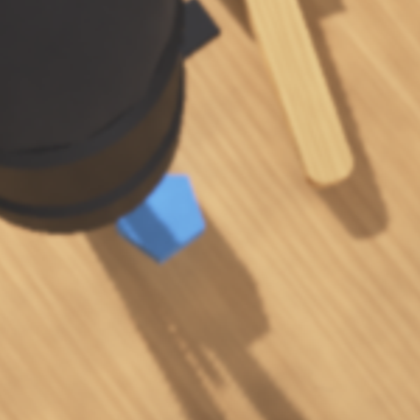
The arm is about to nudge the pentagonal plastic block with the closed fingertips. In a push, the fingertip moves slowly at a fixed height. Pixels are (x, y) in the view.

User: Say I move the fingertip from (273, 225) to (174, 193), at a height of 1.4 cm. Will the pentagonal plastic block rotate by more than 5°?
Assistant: Yes.
